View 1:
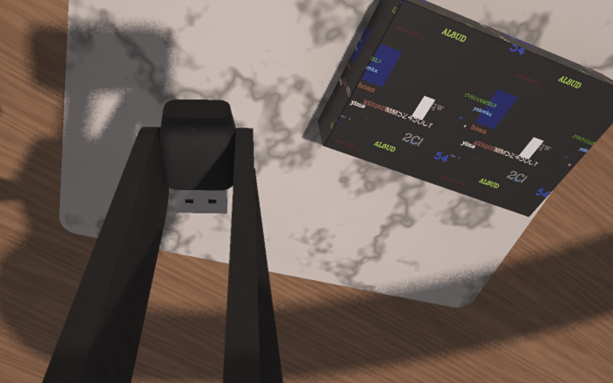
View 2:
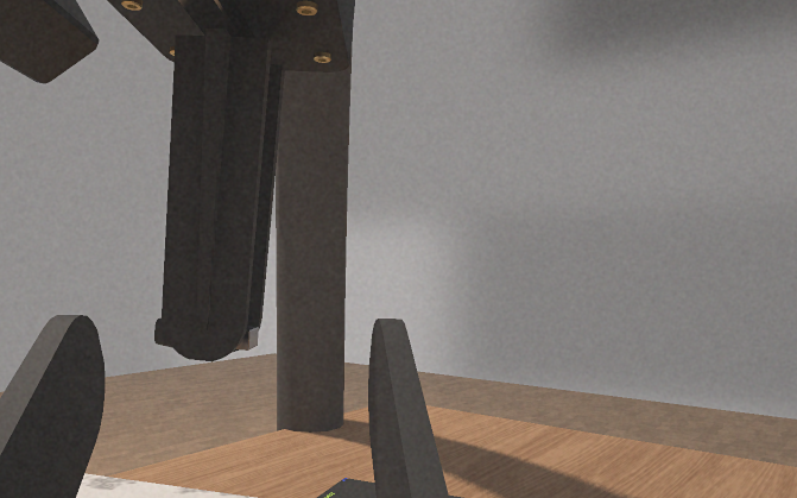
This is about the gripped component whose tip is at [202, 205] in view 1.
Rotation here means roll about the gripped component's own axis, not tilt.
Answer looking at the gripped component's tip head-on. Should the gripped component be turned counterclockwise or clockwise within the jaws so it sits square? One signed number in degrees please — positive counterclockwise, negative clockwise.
0
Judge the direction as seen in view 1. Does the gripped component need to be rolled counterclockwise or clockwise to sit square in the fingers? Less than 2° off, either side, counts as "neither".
neither
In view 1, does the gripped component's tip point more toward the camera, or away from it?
Away
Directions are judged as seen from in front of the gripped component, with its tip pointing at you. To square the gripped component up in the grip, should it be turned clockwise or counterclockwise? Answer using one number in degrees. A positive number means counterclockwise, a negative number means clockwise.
0
